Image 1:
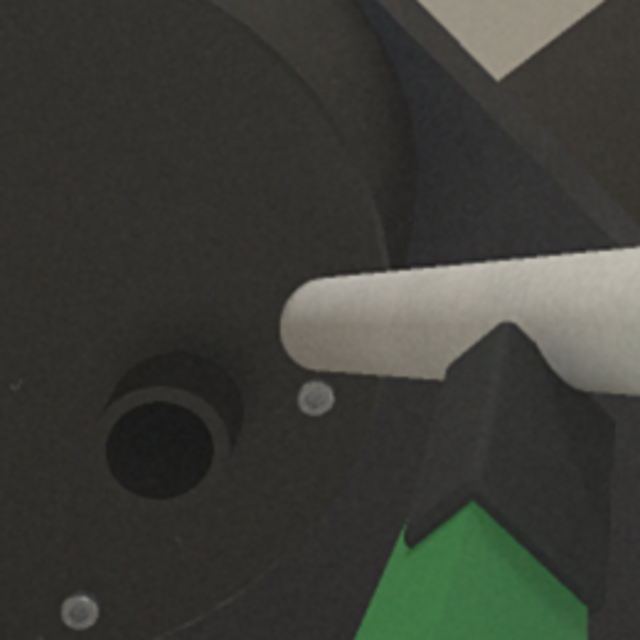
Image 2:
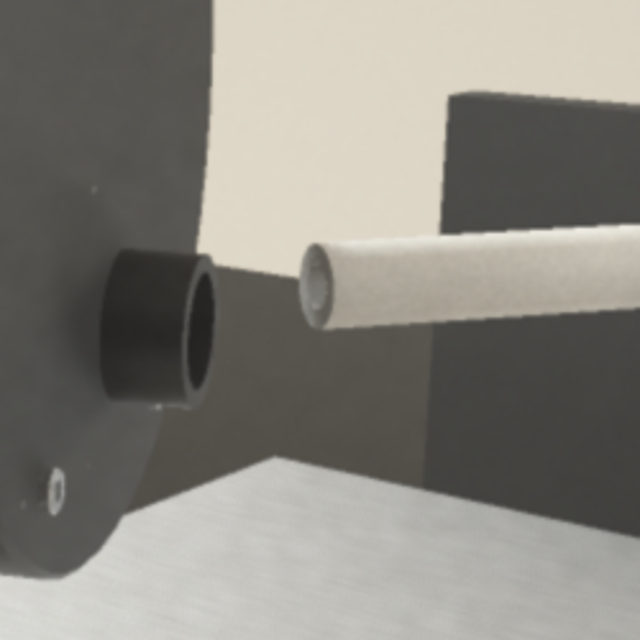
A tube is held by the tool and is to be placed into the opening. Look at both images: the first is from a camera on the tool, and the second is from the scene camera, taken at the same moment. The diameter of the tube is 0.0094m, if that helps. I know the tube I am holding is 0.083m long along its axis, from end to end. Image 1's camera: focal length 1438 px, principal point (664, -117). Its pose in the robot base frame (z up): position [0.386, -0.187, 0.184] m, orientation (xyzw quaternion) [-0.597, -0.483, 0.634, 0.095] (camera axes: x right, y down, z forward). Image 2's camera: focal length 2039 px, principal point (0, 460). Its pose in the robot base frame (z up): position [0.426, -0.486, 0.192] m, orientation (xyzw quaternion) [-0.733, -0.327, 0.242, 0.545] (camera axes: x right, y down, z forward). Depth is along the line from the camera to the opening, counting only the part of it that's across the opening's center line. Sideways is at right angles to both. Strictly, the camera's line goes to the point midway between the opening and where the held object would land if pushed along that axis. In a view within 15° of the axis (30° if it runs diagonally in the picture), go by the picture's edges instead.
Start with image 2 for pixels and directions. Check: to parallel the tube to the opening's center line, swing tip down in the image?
No
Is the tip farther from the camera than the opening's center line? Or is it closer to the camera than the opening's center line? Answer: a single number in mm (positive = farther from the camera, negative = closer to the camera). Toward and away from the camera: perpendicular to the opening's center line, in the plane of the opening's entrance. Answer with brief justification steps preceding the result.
Image 2: tip at (316, 286), opening at (201, 331)
Image 1: tip at (324, 324), opening at (159, 450)
Let g be the gap along the axis, d the offset away from image 2's camera, and s the offset downward in image 2
s ≈ -5.5 mm
In image 2 it looks 12.1 mm out along the axis: 0.98 g + 0.22 d = 12.1
In image 1 it looks -16.9 mm out along the axis: 0.52 g - 0.69 d + 0.5 s = -16.9
Solving: g = 6.6 mm, d = 25.5 mm
=> 25.5
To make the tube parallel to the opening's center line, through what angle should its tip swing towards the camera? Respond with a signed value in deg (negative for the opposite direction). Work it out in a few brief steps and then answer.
If it were straight, the tube would be seen about 81° from end-on
It's seen about 113° from end-on
Its rear end leans 113 - 81 = 32° farther from the camera, so its tip points closer to the camera
=> -32
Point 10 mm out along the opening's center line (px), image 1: (137, 501)
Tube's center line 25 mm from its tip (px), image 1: (404, 323)
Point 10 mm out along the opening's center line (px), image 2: (301, 339)
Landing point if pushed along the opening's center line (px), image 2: (255, 282)
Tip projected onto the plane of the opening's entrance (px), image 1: (331, 297)
